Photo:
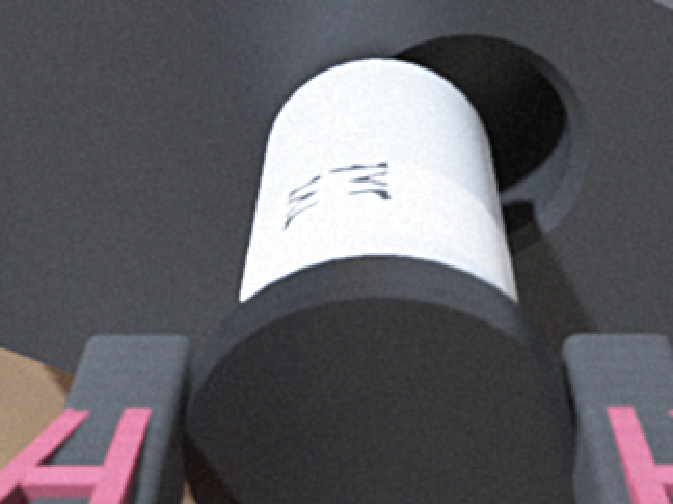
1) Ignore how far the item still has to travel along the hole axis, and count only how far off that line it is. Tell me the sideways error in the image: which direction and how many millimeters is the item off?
Left, 11 mm
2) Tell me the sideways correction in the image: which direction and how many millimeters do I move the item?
Right, 11 mm
